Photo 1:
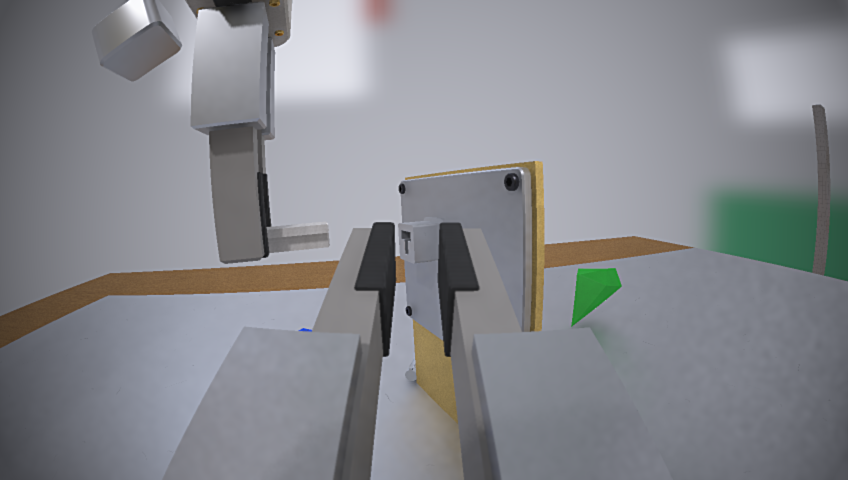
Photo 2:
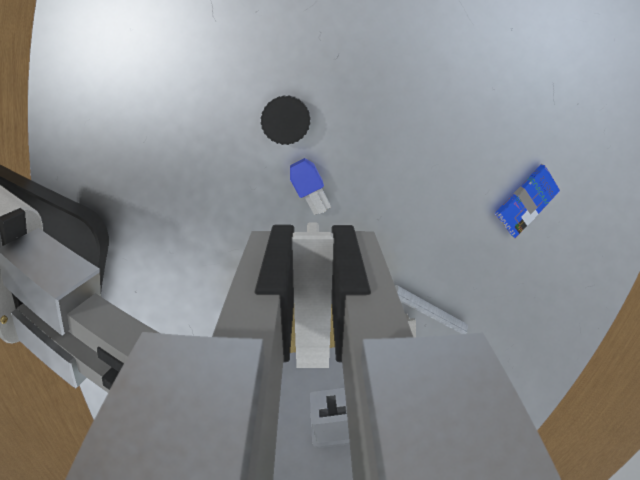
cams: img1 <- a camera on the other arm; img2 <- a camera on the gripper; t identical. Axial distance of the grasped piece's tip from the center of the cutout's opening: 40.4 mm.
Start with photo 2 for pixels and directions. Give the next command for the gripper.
Swing the grasped piece's tail end 8° left, pivoting on its tip. Turn it 2° counterclockwise, as seen from its tail end. Move the grasped piece 4.0 mm right and 8.3 mm to the far side. Then push it straight in.
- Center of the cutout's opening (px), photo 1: (406, 242)
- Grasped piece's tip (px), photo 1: (328, 234)
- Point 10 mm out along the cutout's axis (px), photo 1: (388, 244)
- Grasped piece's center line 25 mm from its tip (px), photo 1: (276, 239)
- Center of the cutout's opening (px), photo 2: (331, 405)
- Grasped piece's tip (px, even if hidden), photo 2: (312, 358)
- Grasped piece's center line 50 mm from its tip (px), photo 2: (312, 231)
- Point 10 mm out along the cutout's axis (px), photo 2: (329, 391)
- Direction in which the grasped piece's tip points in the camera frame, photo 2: [-0.01, 0.91, 0.42]
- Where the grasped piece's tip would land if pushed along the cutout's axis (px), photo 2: (325, 421)
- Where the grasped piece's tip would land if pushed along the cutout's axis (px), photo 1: (407, 226)
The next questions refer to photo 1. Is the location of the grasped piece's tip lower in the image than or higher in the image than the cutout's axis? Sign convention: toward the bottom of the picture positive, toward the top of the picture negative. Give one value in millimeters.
-8.1
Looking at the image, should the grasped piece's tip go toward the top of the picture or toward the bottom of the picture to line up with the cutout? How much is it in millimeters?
Down, 8.1 mm
